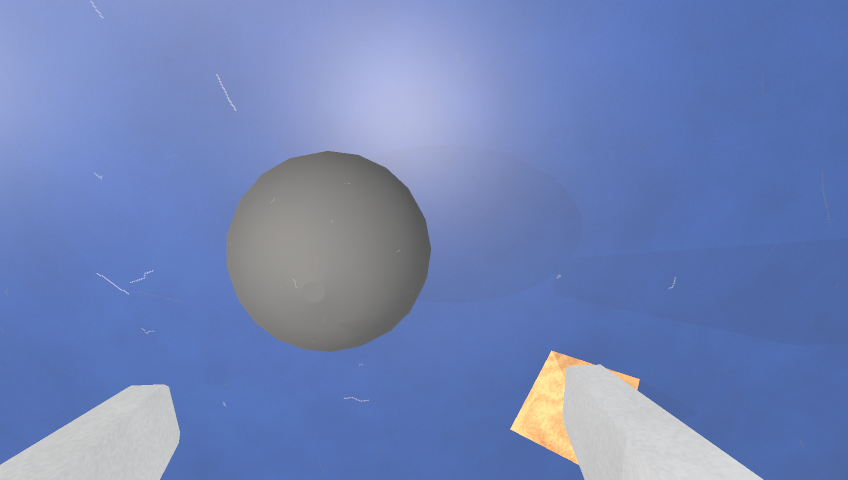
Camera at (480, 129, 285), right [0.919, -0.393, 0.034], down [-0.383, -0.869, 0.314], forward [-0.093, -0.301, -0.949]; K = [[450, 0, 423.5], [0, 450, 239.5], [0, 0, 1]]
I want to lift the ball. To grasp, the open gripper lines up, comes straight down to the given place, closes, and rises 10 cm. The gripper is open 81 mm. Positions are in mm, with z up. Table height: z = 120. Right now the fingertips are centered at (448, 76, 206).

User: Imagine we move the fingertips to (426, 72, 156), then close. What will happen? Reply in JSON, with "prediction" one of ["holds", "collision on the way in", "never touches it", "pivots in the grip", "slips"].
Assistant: {"prediction": "slips"}
